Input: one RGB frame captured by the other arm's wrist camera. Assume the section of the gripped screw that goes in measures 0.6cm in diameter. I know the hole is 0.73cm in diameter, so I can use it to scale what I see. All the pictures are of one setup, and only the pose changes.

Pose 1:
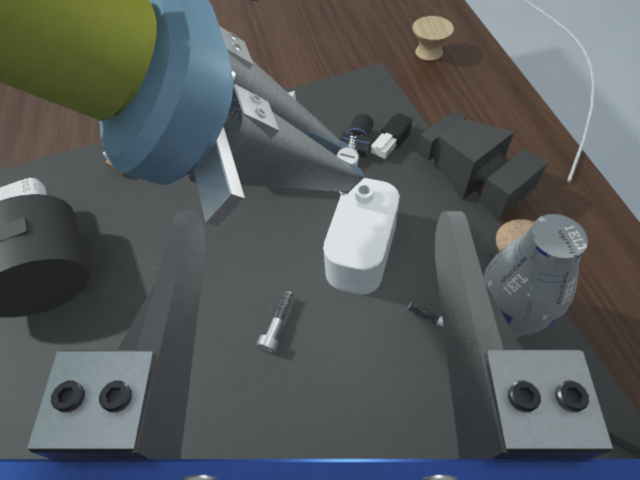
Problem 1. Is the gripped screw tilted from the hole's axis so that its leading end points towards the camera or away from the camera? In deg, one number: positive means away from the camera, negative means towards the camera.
9
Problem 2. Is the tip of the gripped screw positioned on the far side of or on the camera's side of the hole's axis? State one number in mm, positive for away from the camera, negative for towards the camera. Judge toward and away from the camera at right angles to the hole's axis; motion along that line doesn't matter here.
-3.5

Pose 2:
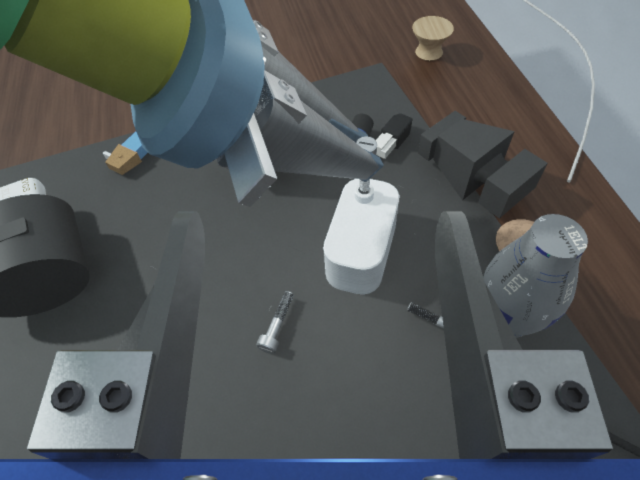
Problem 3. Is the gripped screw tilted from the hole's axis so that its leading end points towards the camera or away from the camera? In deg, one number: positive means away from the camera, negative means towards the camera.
0
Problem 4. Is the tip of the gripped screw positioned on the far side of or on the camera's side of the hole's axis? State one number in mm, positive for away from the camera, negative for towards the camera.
0.0

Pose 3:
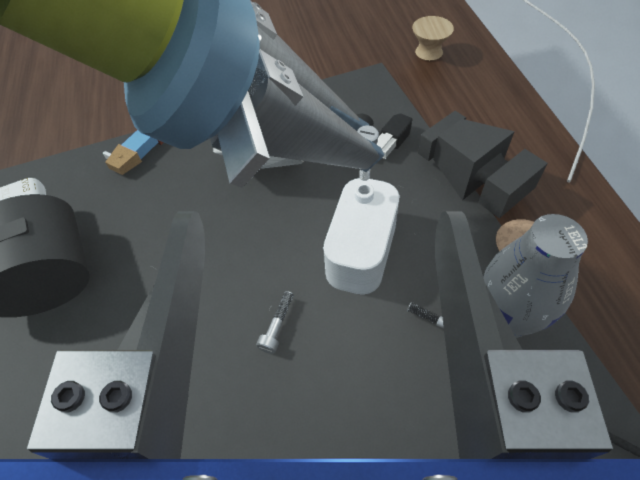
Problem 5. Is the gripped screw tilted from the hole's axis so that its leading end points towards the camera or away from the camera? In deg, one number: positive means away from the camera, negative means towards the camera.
2
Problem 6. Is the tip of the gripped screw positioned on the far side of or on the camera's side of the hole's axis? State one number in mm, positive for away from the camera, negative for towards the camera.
1.8
